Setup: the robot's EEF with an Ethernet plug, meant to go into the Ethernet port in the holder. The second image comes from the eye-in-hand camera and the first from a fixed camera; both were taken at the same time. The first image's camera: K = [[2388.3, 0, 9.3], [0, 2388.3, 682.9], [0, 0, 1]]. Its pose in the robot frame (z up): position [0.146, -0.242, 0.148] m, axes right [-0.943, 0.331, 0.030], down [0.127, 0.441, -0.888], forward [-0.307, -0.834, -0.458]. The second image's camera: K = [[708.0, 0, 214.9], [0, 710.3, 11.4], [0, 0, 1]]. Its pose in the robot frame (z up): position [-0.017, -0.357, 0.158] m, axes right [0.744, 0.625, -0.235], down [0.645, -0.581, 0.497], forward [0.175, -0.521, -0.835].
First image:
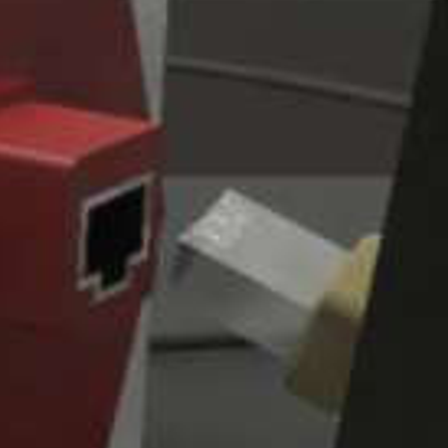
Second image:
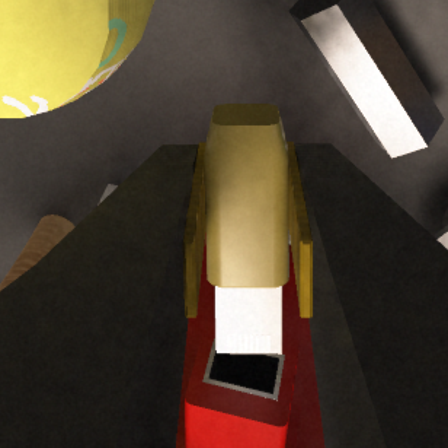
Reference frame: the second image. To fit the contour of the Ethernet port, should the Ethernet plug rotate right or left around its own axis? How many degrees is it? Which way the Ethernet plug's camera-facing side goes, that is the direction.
Left, 11 degrees

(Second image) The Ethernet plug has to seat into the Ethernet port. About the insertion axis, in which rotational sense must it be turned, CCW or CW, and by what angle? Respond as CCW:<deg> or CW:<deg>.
CW:11

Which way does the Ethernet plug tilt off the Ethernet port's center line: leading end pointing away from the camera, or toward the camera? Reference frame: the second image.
Toward

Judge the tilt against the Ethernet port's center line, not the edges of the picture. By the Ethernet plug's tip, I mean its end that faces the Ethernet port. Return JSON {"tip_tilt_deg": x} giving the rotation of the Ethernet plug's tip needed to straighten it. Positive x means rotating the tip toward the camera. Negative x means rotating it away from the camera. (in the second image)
{"tip_tilt_deg": -20}

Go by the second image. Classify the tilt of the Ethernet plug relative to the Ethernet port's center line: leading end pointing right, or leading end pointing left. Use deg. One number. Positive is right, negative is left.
4

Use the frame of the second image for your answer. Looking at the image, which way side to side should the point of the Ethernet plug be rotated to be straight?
Left

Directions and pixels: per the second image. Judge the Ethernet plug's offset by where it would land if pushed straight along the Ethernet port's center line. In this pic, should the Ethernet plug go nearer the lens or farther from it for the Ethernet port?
Farther

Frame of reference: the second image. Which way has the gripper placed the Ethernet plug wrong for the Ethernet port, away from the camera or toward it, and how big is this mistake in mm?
Toward the camera, 1 mm.
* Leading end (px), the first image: (194, 239)
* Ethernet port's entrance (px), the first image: (115, 230)
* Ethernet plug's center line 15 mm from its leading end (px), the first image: (325, 309)
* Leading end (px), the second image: (248, 342)
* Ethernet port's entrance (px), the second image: (244, 368)
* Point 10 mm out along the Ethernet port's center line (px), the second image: (246, 335)
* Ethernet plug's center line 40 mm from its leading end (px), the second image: (246, 134)
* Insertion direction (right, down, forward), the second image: [-0.02, 0.86, 0.52]
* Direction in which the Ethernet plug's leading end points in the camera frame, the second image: [0.02, 0.98, 0.18]
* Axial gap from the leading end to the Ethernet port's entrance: 9 mm
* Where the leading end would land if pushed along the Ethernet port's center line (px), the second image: (246, 373)
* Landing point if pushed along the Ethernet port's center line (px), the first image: (112, 223)

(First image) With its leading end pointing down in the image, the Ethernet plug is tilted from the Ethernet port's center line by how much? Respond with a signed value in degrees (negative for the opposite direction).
-16

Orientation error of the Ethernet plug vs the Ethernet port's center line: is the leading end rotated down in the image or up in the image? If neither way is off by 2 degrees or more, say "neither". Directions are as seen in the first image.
Up
